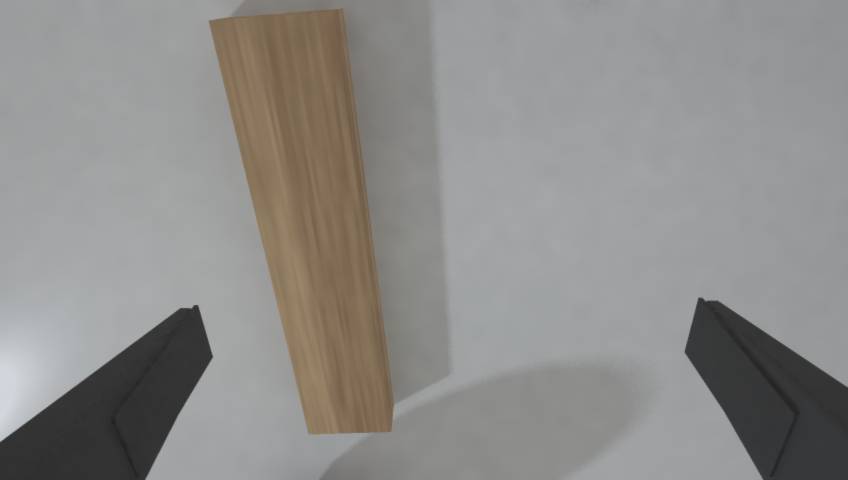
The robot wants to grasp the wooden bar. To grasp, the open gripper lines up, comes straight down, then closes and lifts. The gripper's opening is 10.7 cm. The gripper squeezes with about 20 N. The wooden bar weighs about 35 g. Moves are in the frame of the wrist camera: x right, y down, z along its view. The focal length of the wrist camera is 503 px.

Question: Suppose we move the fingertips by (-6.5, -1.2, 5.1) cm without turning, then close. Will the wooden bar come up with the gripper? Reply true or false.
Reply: true

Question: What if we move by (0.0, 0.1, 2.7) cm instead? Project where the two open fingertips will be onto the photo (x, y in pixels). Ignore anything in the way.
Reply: (248, 317) and (637, 312)

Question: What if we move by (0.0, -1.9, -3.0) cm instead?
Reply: (125, 248) and (791, 236)
